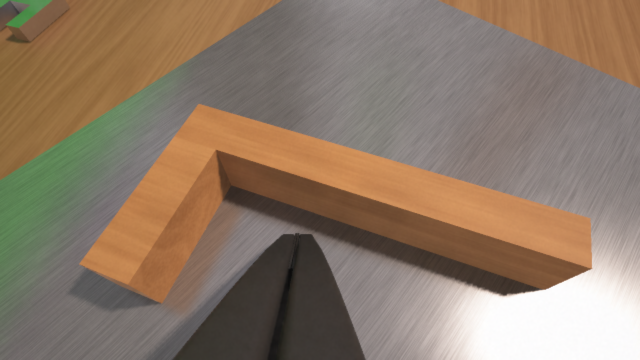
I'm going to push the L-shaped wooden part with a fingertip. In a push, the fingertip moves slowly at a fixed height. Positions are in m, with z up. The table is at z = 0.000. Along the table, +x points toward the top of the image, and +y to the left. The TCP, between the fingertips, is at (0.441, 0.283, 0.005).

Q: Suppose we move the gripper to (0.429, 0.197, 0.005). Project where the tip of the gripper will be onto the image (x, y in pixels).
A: (516, 274)

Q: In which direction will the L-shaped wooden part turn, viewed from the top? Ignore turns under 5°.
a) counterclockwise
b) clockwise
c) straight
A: c
